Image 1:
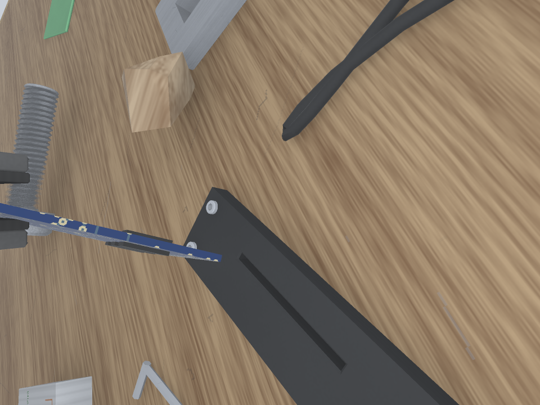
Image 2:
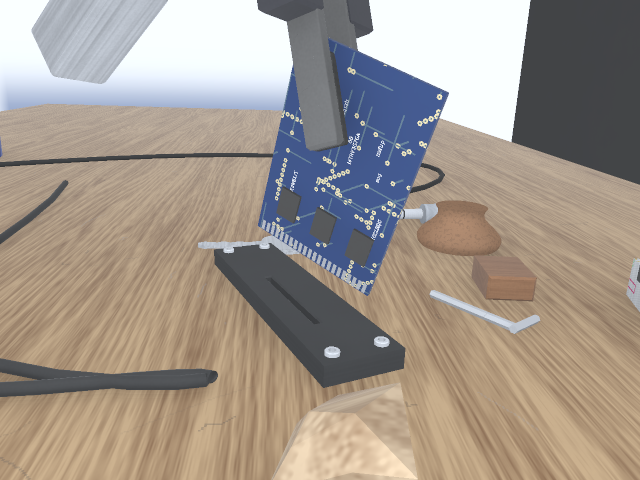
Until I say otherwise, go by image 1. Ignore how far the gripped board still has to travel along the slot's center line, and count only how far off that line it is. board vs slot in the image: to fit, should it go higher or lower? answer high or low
low
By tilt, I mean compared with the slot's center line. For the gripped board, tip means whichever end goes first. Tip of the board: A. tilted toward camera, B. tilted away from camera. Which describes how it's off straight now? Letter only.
A
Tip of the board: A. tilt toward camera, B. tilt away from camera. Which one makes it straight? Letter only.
B
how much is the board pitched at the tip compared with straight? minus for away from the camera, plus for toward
+19°
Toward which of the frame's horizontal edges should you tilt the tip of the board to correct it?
Toward the top edge
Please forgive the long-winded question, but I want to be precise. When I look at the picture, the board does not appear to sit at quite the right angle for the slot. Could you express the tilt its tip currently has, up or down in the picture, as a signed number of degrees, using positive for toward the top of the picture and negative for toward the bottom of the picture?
-11°
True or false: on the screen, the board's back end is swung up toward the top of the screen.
True
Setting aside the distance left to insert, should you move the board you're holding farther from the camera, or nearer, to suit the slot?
Nearer
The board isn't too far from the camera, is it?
Yes, it is.
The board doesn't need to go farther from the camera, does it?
No, it doesn't.
